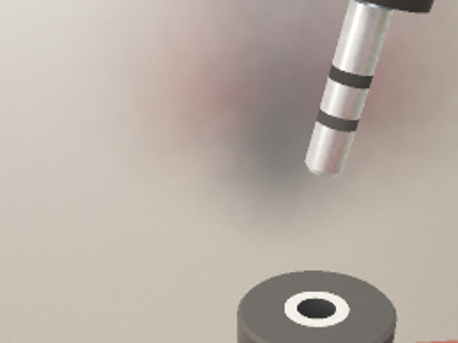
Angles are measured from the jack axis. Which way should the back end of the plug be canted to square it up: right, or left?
It should be canted left.
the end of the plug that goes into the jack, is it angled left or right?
left
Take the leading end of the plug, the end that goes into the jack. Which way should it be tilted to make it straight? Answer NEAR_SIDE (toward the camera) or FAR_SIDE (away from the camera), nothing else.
FAR_SIDE
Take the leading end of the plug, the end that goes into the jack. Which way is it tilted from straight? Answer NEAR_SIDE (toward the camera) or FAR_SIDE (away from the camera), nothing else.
NEAR_SIDE
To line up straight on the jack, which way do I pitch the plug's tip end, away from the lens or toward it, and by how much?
Away from the lens, 4°
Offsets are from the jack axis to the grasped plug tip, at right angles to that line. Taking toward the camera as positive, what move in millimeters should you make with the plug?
2.3 mm
